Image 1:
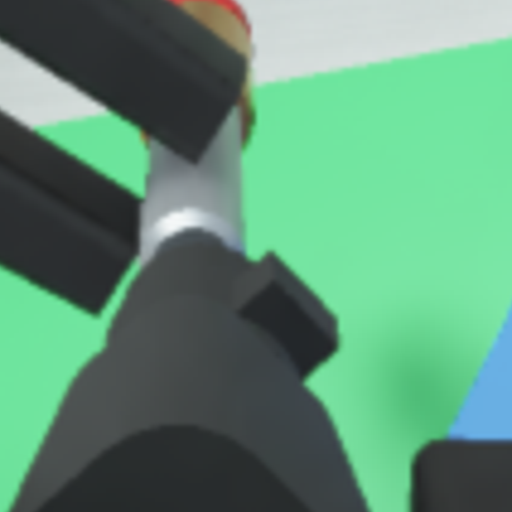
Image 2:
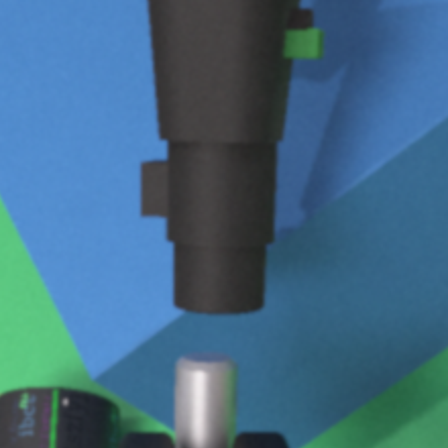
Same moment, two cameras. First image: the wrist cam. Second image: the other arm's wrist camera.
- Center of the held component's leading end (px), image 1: (201, 320)
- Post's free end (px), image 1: (192, 266)
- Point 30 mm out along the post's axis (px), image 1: (190, 383)
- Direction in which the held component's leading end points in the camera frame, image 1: [-0.02, -0.38, 0.93]
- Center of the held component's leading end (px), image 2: (218, 306)
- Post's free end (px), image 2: (207, 357)
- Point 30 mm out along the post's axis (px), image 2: (211, 157)
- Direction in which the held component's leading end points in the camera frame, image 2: [-0.02, 0.95, 0.31]
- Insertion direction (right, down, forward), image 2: [-0.02, 0.95, 0.31]
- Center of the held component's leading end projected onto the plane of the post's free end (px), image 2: (217, 354)
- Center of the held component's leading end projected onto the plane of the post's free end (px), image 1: (201, 292)
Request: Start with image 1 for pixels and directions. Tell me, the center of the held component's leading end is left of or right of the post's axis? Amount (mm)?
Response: Right, 1 mm
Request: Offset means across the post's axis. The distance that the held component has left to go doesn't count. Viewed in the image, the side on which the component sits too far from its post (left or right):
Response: Right
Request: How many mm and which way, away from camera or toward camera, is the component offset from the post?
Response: 2 mm away from the camera.
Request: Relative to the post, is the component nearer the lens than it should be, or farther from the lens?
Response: Farther
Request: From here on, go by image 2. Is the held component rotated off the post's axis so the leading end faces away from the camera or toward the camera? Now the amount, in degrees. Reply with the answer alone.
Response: 0 deg
